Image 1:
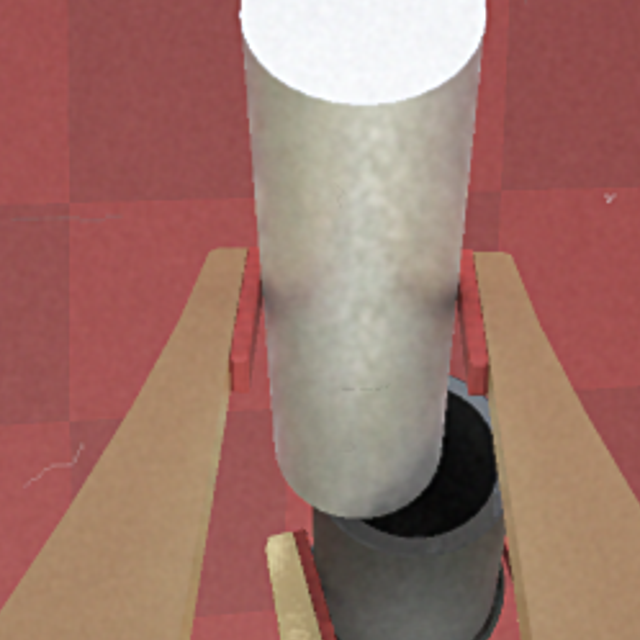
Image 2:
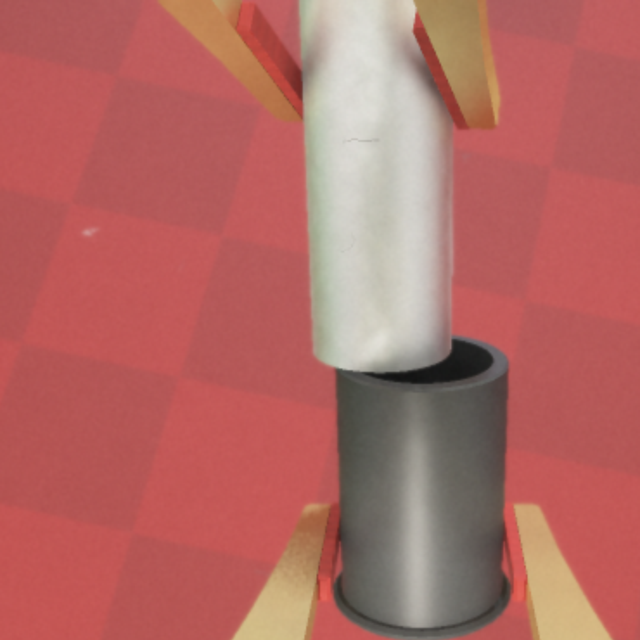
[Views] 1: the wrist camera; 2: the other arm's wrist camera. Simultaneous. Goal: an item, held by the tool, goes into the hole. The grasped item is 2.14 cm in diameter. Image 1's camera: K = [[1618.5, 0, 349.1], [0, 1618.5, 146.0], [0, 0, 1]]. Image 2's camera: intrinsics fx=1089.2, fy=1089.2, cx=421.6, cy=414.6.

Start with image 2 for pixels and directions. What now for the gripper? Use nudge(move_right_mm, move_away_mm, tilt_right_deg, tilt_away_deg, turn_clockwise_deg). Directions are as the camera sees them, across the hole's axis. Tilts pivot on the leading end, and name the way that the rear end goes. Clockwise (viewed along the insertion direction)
nudge(6.1, -4.3, 0, 0, 0)

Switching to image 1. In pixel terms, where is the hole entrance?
(413, 458)

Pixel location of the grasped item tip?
(358, 440)

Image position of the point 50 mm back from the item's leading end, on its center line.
(360, 219)

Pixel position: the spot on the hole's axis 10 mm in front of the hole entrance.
(416, 421)

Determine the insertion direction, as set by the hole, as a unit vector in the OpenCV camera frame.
[0.00, 0.60, 0.80]

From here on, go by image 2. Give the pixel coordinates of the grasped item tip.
(382, 348)

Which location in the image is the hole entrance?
(422, 358)

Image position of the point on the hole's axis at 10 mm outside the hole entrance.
(422, 294)

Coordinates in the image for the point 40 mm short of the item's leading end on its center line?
(378, 80)

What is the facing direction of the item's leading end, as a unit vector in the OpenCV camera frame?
[0.00, 0.93, 0.38]

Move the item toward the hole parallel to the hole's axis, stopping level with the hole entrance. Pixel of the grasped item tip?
(382, 349)

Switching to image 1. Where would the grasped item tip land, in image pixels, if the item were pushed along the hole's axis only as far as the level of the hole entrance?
(358, 440)

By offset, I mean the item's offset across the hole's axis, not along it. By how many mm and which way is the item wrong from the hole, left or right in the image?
7.2 mm left

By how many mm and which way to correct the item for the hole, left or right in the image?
7.2 mm right
